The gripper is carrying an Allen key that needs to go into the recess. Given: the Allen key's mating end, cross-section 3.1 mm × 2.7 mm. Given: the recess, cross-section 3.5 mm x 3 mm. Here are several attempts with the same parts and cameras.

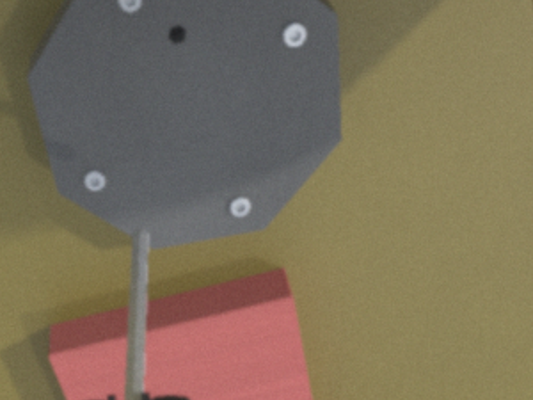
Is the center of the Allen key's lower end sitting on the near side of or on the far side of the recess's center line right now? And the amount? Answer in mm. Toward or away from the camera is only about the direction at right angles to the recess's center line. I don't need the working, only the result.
far side, 26.3 mm
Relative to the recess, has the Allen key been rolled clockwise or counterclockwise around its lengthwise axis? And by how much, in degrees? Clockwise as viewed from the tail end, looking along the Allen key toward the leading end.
counterclockwise, 15°
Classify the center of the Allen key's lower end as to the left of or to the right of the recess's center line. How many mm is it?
left, 10.7 mm

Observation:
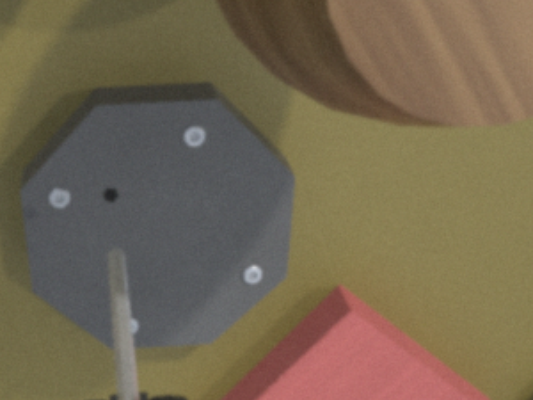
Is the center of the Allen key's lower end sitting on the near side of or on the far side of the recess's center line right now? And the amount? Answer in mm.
0.0 mm
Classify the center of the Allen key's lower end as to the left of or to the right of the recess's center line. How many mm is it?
right, 0.1 mm

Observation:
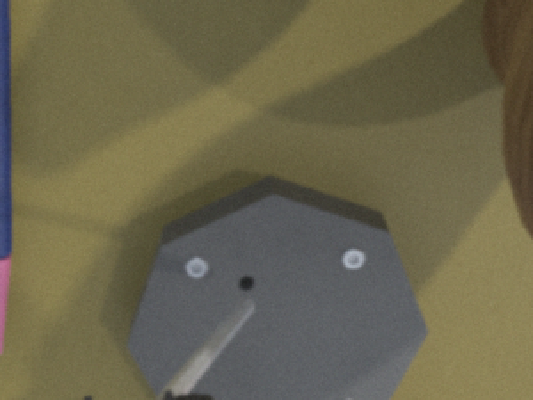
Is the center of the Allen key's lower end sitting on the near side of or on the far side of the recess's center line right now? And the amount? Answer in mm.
near side, 1.0 mm
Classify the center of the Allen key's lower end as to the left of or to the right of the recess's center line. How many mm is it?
0.0 mm
